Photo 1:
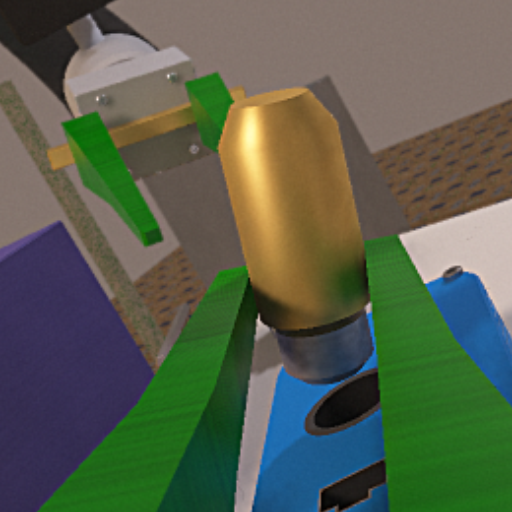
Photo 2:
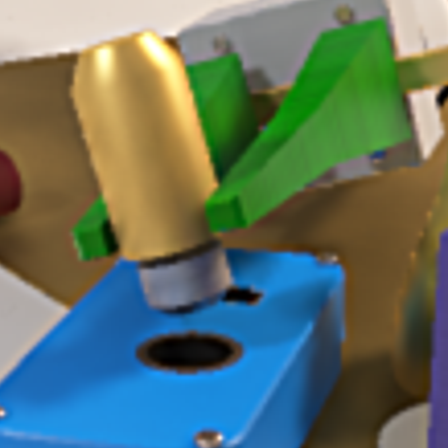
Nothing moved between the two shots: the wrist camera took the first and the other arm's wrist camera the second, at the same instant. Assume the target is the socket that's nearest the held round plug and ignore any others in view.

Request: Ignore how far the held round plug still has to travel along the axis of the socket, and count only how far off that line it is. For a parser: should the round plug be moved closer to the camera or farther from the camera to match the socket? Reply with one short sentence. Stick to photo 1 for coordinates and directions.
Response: It should be moved farther from the camera.
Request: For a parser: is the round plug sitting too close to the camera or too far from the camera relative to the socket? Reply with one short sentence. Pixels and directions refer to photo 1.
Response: It is too close to the camera.
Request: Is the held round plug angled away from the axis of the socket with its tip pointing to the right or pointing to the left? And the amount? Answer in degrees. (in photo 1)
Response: 15° left
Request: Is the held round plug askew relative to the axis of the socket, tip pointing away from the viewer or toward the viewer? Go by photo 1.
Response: away
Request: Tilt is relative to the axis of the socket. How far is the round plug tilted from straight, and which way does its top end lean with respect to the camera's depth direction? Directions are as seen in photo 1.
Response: 6 degrees, top end toward the camera
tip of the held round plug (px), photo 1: [331, 369]
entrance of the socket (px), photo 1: [353, 399]
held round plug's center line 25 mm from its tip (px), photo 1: [304, 250]
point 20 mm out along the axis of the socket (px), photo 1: [305, 316]
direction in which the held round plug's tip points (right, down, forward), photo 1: [0.20, 0.96, 0.21]
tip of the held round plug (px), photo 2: [193, 304]
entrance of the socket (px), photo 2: [189, 351]
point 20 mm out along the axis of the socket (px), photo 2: [187, 261]
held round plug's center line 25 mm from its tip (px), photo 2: [159, 189]
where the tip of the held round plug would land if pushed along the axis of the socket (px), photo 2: [194, 345]
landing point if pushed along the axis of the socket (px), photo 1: [353, 407]
